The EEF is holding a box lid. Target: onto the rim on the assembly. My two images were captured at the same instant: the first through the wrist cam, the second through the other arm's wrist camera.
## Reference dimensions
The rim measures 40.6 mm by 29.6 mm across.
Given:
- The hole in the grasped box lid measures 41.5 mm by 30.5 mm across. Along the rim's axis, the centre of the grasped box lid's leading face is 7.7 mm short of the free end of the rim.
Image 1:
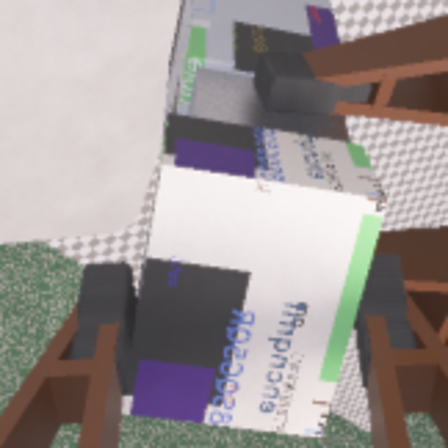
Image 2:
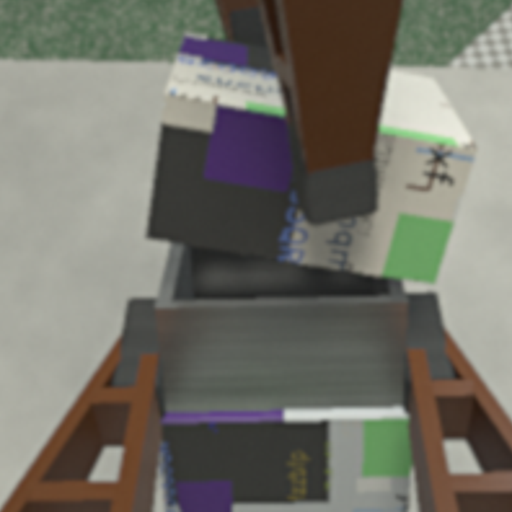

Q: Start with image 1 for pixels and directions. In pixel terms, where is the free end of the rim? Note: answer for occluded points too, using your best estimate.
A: [250, 224]

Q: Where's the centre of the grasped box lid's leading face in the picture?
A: [241, 242]

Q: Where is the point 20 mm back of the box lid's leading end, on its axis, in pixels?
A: [247, 299]

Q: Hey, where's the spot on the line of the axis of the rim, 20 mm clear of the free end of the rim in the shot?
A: [253, 296]

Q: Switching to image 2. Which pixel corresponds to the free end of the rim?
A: [281, 258]

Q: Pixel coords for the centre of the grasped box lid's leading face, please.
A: [289, 213]

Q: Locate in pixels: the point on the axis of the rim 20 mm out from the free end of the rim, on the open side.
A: [278, 153]

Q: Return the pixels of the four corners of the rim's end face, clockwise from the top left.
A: [175, 221], [387, 216], [407, 302], [154, 307]

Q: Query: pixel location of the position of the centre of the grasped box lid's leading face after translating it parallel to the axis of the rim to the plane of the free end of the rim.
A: [290, 251]

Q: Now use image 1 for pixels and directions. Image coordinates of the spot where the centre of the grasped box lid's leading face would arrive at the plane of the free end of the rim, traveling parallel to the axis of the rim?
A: [241, 216]

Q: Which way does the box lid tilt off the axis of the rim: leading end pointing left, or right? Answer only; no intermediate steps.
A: left

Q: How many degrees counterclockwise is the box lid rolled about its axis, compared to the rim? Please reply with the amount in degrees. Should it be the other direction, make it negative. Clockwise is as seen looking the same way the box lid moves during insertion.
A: +1.2

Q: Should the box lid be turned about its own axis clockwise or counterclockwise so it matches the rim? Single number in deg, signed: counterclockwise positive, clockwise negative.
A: -1.2

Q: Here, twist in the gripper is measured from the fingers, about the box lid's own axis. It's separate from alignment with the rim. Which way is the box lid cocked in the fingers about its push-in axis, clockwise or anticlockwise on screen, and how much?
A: clockwise, 12.5°

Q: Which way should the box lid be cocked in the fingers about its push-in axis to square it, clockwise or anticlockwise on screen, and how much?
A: anticlockwise, 12.5°

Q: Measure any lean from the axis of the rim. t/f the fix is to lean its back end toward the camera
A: false

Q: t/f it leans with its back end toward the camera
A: true

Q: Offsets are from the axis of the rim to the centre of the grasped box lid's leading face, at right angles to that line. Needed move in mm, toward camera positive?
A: -2 mm

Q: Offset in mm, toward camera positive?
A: 2 mm

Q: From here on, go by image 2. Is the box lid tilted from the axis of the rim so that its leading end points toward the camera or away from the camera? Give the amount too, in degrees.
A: toward, 1.2°
